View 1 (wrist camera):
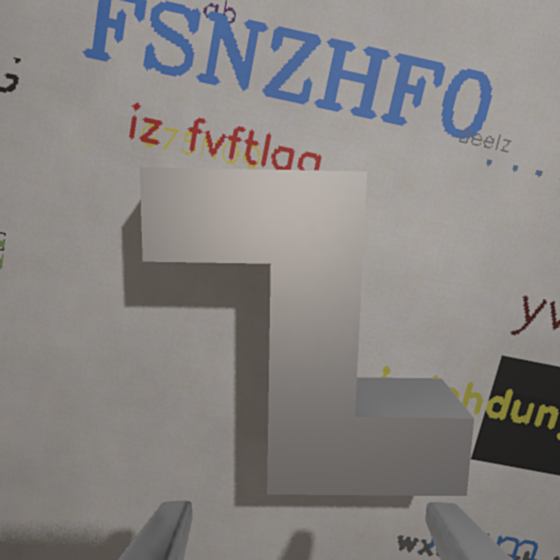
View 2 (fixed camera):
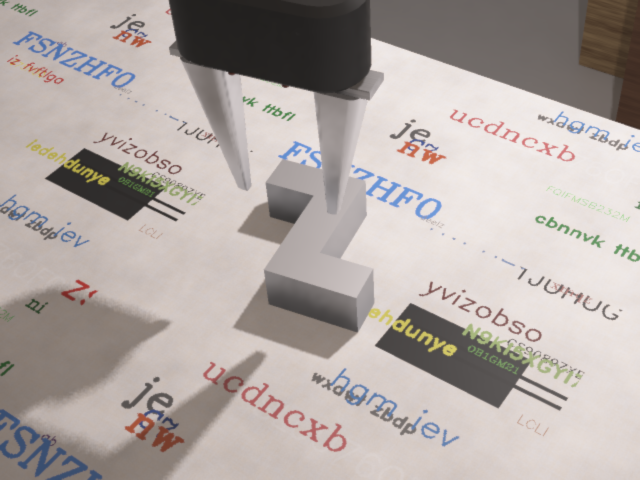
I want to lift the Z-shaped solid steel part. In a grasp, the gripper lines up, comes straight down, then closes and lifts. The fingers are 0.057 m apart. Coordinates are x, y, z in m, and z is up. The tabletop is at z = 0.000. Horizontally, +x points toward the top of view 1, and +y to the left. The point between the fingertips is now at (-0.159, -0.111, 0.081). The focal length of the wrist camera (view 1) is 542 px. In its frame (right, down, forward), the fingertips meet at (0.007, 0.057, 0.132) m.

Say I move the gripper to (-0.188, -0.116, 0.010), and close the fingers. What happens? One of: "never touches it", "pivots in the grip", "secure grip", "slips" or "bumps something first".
bumps something first

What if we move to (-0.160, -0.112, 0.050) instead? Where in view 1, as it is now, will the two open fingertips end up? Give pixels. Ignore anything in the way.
(211, 449) and (401, 450)

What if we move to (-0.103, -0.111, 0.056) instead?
(199, 266) and (411, 269)

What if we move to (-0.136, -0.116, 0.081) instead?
(210, 421) and (452, 423)

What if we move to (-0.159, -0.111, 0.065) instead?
(202, 475) and (411, 477)

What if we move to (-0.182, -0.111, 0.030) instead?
(216, 477) and (381, 478)
